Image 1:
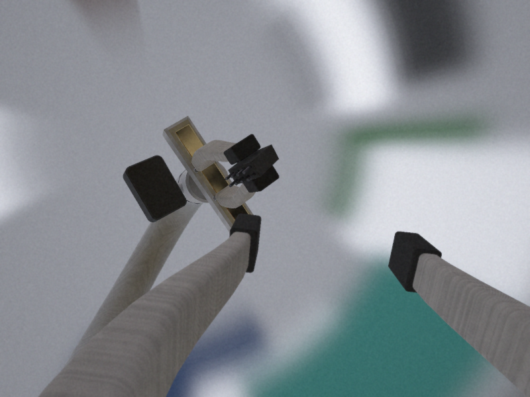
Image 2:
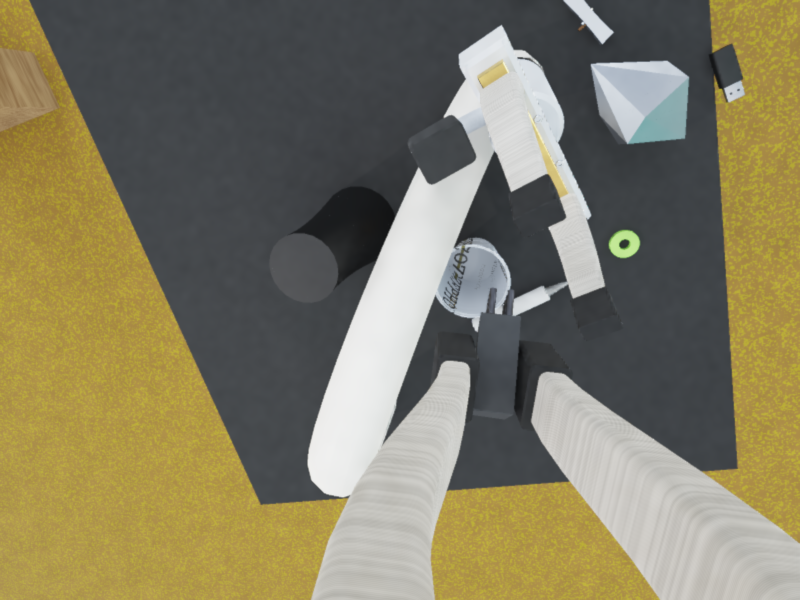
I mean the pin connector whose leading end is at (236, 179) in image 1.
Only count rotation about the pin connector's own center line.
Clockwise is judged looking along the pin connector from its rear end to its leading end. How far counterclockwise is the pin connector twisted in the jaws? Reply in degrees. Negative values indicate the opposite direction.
6.4

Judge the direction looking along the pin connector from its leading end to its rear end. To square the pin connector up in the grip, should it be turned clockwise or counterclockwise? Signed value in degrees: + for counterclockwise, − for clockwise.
6.4
